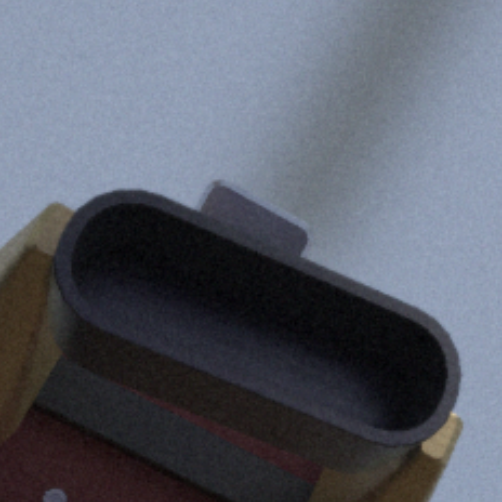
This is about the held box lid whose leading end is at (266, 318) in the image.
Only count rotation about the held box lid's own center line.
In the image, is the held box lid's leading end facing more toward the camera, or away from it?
Toward
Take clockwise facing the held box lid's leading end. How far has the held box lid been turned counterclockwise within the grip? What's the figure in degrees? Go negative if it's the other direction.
5
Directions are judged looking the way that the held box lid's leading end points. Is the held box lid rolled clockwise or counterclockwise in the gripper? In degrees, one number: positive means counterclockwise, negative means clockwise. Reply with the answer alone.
-5
